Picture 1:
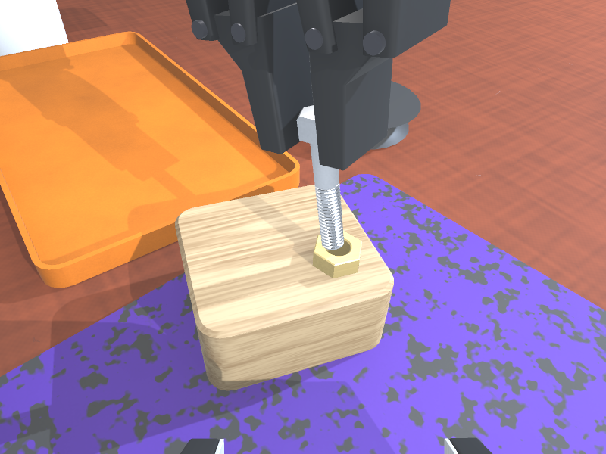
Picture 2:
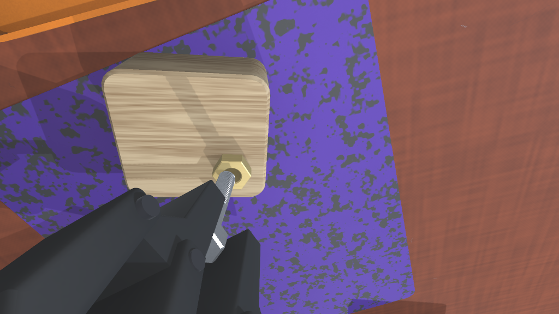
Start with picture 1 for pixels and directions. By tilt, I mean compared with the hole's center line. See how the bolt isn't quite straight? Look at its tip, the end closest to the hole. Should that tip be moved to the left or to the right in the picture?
Left
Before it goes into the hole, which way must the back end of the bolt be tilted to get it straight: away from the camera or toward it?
The back end must be tilted 5° toward the camera.
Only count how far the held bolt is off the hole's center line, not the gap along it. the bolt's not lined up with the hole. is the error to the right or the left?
to the left
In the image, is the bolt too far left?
Yes
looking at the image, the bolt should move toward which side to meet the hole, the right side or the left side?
the right side
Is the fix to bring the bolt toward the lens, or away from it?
Away from the lens, 0.8 mm.
